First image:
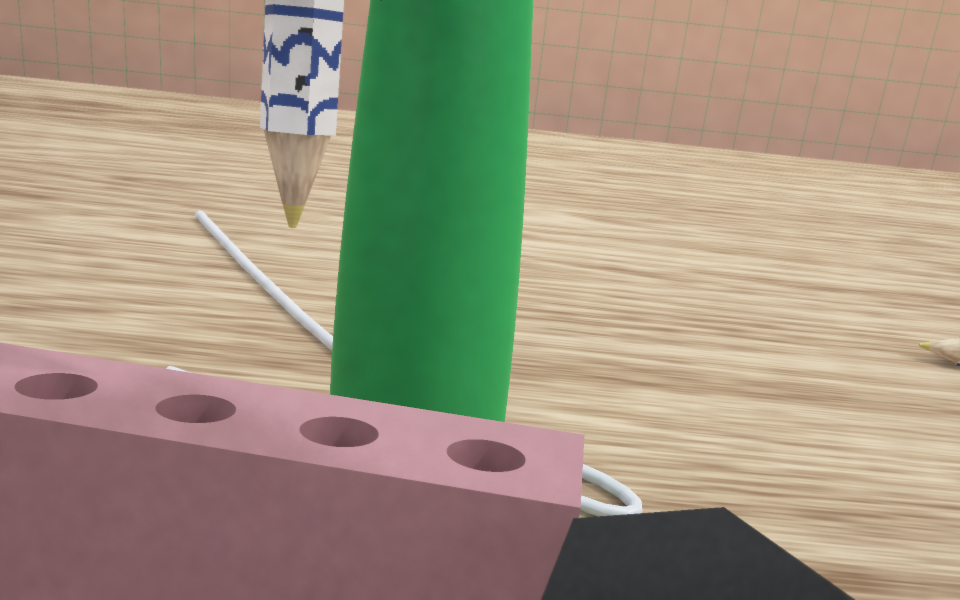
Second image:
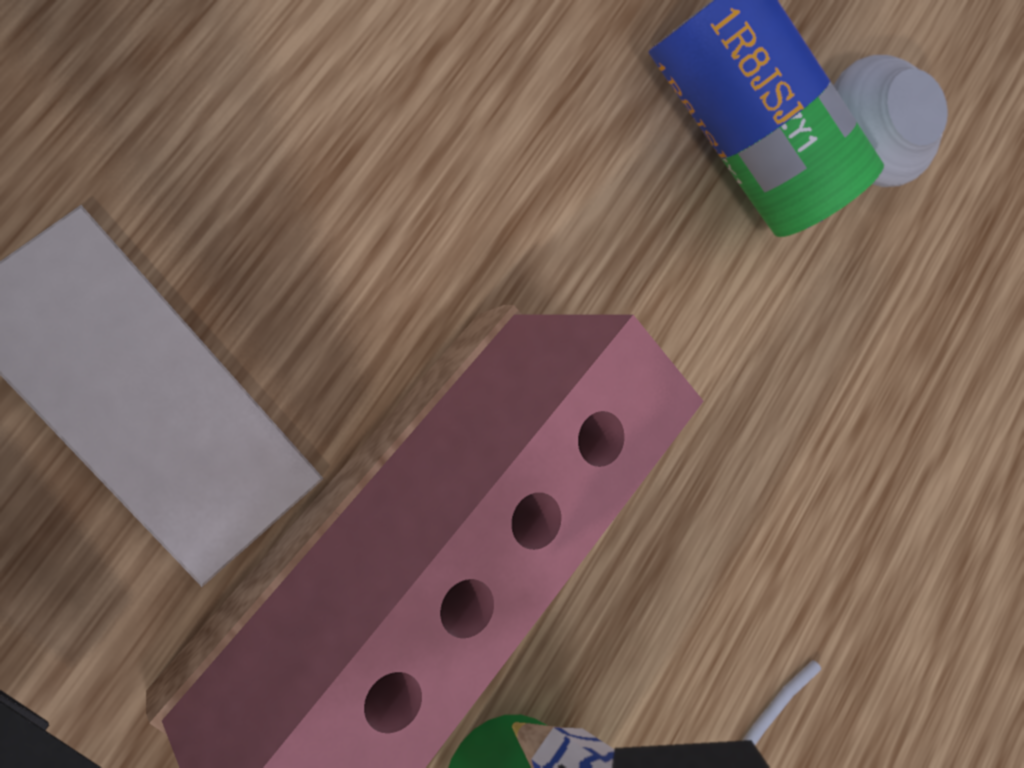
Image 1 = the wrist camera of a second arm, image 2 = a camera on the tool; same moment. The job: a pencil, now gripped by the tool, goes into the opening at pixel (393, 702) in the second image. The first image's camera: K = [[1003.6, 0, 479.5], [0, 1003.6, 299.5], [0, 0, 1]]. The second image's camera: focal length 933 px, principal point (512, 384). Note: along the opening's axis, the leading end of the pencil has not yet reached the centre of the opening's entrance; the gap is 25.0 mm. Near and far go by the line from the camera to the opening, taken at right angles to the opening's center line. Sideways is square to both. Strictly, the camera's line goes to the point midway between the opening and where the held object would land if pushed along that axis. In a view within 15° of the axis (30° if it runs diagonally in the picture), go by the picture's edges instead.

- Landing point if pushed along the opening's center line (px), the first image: (278, 410)
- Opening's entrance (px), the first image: (339, 431)
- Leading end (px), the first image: (292, 227)
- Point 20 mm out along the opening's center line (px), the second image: (443, 752)
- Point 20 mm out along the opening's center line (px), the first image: (353, 281)
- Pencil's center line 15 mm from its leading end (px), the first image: (298, 108)
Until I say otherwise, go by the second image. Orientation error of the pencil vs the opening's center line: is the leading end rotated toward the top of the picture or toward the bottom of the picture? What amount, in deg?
2 degrees down
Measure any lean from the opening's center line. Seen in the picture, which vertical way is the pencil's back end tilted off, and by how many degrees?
Up, 2°
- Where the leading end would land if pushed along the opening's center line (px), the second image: (444, 668)
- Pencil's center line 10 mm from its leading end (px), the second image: (552, 753)
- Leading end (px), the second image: (515, 725)
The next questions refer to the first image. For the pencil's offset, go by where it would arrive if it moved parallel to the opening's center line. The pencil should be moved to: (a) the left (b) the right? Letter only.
b
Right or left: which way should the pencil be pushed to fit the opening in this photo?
It should be pushed to the right.
